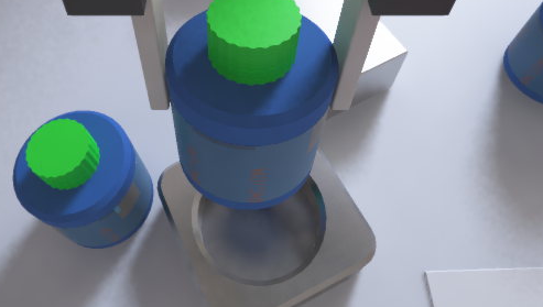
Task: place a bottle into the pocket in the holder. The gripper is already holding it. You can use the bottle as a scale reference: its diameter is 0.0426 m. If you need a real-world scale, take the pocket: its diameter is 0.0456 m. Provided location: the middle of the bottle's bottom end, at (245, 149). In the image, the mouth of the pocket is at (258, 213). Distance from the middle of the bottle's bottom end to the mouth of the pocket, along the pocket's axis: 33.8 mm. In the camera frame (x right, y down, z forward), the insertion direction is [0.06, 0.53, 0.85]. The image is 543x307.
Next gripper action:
Tilt the bottle's back end 4 degrees left and 9 degrees closer to the camera, pivoting on its bottom. Shift the bottle 3 mm right and 11 mm closer to the camera. Then push it straight in.
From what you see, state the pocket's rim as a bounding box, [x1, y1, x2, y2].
[196, 155, 320, 279]
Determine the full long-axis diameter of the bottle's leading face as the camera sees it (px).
121 px
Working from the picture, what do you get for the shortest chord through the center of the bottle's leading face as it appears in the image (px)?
103 px
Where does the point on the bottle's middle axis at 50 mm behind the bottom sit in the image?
(252, 36)
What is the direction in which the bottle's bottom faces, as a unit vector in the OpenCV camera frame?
[0.00, 0.65, 0.76]
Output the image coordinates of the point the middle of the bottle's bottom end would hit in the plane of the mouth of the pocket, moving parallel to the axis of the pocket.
(248, 184)
